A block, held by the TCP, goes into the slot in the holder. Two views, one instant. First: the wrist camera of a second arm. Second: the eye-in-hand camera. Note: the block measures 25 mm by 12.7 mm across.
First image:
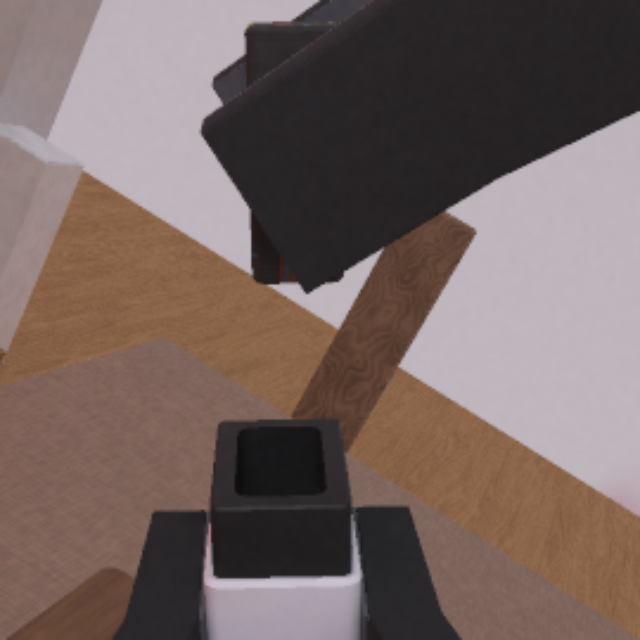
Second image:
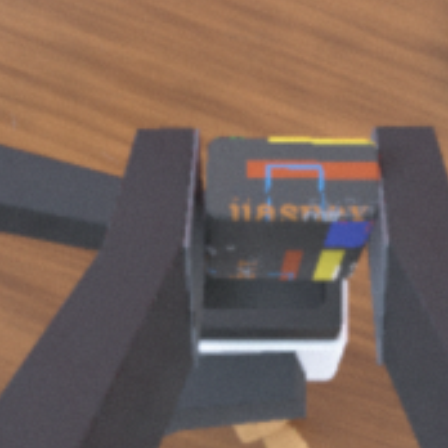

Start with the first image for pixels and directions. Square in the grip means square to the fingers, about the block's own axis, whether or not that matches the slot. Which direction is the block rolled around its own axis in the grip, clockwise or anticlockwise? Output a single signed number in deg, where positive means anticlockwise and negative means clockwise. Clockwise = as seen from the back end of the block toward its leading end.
0
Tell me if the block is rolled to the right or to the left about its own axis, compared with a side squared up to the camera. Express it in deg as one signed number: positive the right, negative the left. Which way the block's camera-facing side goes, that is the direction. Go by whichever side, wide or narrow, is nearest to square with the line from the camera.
1
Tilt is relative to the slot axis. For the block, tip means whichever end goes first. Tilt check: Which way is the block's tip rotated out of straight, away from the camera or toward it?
The tip is rotated 2° toward the camera.
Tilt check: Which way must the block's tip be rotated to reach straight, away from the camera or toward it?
The tip must be rotated 2° away from the camera.
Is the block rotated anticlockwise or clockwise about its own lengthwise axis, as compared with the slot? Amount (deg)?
0°
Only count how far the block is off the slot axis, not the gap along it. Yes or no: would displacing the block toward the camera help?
Yes
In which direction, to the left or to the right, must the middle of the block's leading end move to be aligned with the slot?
left
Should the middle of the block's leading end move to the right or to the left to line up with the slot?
left
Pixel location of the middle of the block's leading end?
(296, 264)
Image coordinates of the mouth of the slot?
(279, 459)
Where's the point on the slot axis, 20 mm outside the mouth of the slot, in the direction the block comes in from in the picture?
(277, 335)
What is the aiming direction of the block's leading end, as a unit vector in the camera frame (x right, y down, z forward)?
[0.01, 0.89, 0.45]
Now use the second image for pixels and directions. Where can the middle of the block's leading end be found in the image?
(279, 243)
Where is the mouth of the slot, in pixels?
(257, 274)
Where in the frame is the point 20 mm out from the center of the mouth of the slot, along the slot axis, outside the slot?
(258, 243)
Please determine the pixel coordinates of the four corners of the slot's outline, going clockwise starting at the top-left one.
(190, 240), (324, 240), (325, 309), (188, 309)
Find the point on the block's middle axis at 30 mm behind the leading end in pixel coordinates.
(293, 181)
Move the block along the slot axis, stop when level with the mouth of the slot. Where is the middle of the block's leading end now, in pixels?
(275, 289)
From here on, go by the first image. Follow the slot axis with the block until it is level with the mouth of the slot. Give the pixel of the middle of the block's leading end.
(298, 449)
